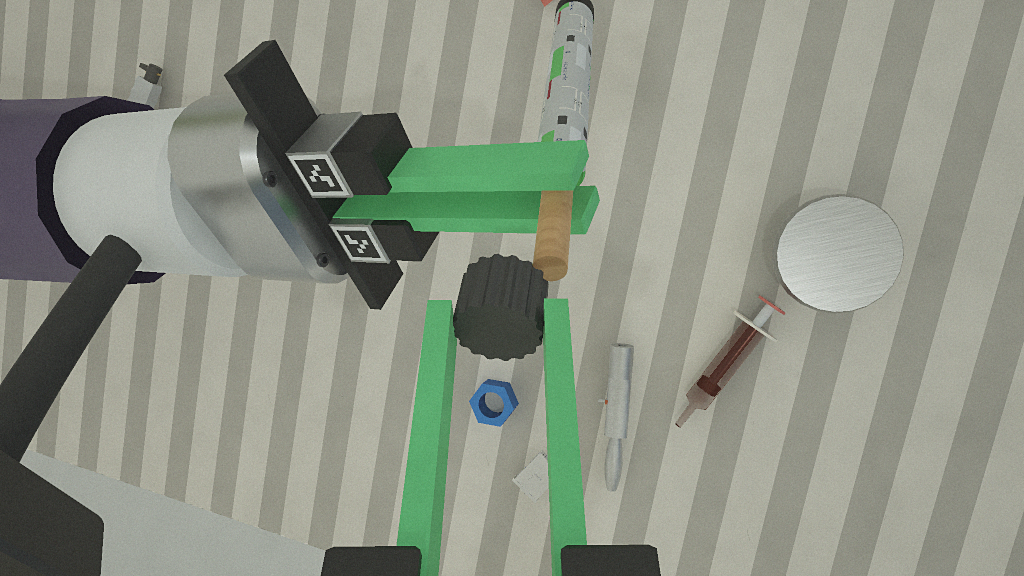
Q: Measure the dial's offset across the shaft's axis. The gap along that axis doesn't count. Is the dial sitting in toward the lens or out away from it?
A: out
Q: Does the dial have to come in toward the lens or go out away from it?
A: in
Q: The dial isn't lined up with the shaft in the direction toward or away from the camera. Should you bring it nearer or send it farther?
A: Nearer
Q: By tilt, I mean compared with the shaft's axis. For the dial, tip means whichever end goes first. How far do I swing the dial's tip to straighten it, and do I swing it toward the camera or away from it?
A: 2.6°, away from the camera
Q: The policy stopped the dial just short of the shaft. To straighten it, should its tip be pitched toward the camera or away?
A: Its tip should be pitched away from the camera.
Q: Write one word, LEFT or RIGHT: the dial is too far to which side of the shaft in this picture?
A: LEFT
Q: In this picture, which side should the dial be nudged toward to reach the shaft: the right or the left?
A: It should be nudged toward the right.
